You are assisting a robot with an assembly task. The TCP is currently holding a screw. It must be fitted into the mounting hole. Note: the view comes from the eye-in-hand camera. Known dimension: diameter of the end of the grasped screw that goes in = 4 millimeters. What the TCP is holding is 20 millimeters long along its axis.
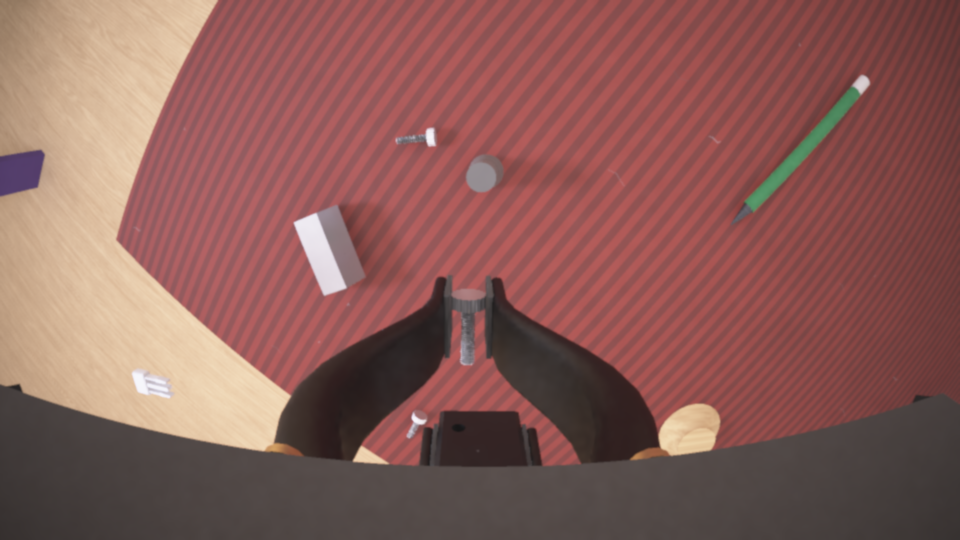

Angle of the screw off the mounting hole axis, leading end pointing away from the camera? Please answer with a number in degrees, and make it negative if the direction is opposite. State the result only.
0.0
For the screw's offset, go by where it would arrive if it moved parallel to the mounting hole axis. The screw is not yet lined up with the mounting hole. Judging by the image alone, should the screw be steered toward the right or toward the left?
Toward the left
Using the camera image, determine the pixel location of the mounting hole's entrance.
(458, 427)
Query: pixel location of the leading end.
(467, 362)
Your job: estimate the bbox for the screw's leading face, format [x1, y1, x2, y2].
[460, 358, 474, 365]
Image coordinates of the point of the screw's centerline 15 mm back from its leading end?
(468, 313)
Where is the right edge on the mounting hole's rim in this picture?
(465, 427)
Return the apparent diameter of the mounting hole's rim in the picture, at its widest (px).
14 px
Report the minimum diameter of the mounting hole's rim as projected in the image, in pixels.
8 px
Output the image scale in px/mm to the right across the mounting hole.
3.3
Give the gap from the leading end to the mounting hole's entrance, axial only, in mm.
23.0 mm
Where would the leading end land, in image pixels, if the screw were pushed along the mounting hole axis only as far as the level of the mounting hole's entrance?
(467, 427)
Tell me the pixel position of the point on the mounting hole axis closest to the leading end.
(458, 362)
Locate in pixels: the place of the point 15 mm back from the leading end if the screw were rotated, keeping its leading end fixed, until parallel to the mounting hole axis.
(468, 313)
